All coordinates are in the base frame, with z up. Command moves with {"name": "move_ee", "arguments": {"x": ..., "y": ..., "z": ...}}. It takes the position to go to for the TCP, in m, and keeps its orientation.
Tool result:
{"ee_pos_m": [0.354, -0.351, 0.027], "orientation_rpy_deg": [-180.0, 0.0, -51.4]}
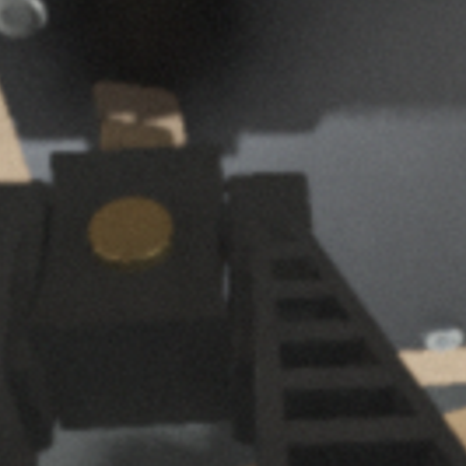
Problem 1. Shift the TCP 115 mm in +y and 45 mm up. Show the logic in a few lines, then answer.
Now at [0.354, -0.351, 0.027]
Move by [0.000, 0.115, 0.045]
x: 0.354 + 0.000 = 0.354
y: -0.351 + 0.115 = -0.236
z: 0.027 + 0.045 = 0.072
=> {"name": "move_ee", "arguments": {"x": 0.354, "y": -0.236, "z": 0.072}}
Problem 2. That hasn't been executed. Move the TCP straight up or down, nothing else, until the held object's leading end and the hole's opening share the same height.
{"name": "move_ee", "arguments": {"x": 0.354, "y": -0.351, "z": 0.020}}
